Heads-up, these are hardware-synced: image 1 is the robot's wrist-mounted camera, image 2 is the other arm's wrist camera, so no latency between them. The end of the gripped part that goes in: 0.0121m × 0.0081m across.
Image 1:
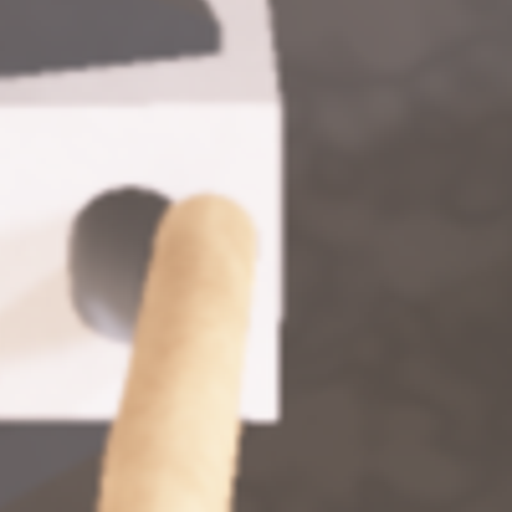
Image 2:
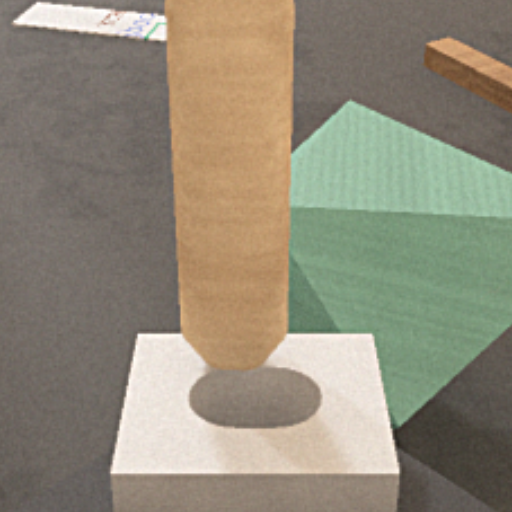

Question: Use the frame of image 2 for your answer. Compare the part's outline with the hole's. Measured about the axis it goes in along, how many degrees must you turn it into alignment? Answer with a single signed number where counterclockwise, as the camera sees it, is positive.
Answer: +5 degrees
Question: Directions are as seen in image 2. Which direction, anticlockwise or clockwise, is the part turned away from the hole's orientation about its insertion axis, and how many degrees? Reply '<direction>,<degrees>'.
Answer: clockwise,5
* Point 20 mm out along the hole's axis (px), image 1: [124, 370]
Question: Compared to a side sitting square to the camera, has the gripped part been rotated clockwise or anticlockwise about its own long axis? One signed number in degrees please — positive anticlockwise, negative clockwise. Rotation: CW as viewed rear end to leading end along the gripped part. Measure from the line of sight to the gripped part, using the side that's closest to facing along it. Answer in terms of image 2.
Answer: -7
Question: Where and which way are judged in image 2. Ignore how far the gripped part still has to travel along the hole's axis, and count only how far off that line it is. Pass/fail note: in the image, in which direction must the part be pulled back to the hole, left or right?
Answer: Right
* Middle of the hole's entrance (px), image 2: [255, 396]
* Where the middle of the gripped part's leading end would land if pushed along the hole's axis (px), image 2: [234, 360]
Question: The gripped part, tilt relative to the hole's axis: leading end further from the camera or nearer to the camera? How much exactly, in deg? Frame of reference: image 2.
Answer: Further, 4°
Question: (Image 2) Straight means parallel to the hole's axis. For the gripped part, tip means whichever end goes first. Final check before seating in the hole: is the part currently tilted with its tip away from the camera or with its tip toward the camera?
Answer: It is tilted with its tip 4° away from the camera.
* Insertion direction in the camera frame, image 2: [0.00, 0.89, 0.45]
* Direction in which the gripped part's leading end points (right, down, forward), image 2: [0.00, 0.86, 0.52]
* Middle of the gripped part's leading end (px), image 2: [234, 356]
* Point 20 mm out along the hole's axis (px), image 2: [255, 235]
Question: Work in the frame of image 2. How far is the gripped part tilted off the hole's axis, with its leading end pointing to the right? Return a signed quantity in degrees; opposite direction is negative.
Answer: 0
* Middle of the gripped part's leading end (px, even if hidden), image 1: [210, 242]
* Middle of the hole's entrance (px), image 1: [131, 266]
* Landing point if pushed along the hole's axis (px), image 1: [209, 239]
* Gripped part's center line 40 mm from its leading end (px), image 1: [168, 474]
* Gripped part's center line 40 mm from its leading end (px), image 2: [229, 25]
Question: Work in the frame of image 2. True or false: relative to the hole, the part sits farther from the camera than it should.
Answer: True
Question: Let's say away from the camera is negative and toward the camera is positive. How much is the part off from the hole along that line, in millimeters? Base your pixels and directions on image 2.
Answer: -7 mm
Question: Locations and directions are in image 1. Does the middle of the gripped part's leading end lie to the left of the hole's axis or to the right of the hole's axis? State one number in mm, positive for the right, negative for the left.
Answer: 7
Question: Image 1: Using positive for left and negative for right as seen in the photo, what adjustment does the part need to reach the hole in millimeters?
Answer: +7 mm
